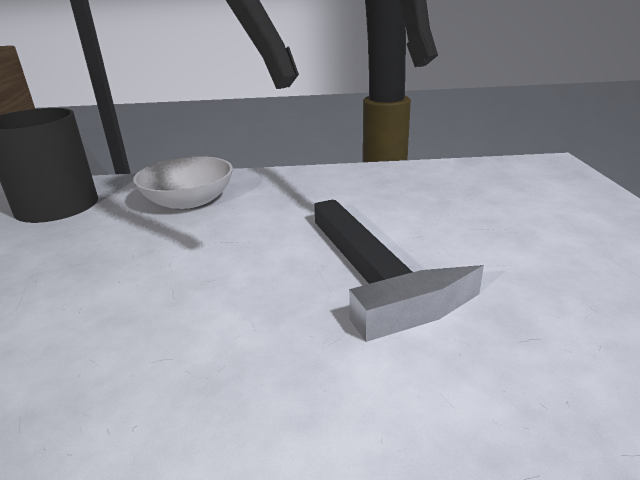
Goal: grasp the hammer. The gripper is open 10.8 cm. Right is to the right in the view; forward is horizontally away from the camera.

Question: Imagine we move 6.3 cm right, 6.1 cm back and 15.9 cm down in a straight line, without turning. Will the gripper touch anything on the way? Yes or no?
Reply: Yes
